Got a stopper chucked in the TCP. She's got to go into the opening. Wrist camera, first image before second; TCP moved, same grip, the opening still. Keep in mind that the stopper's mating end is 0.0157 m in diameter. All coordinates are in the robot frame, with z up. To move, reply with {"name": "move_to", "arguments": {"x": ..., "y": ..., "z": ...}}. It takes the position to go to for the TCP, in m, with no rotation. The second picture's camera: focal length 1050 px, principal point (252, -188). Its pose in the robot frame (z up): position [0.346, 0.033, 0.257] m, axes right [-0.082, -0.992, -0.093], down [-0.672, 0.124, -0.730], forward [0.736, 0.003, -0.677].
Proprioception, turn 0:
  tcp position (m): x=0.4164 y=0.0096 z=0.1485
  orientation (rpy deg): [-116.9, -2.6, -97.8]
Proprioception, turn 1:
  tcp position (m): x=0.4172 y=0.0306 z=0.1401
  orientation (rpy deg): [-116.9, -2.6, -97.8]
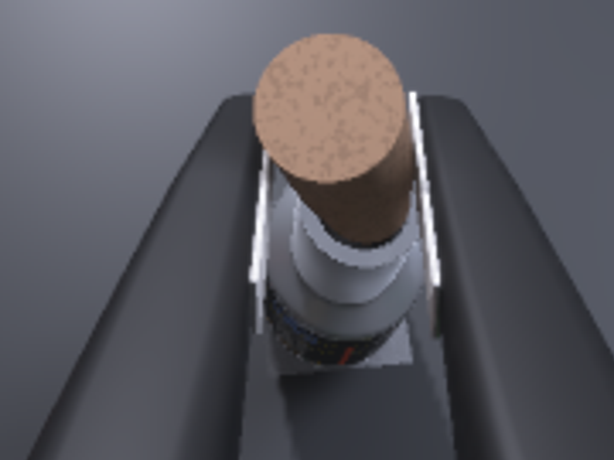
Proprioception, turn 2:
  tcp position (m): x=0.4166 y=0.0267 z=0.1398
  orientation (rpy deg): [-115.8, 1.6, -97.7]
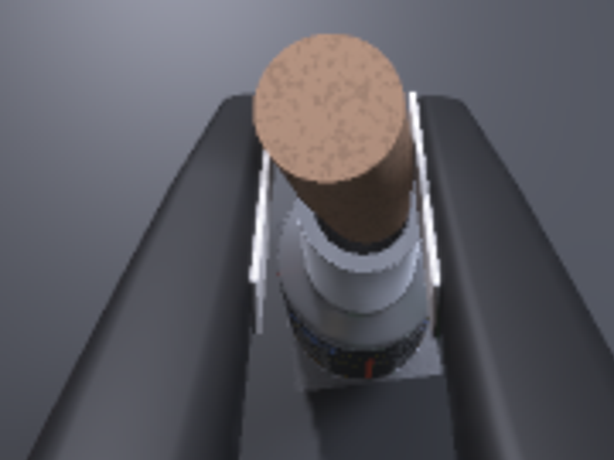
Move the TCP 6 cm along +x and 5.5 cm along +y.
{"name": "move_to", "arguments": {"x": 0.4766, "y": 0.0817, "z": 0.1398}}

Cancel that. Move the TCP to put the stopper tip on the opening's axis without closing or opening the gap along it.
{"name": "move_to", "arguments": {"x": 0.4247, "y": 0.0255, "z": 0.1415}}
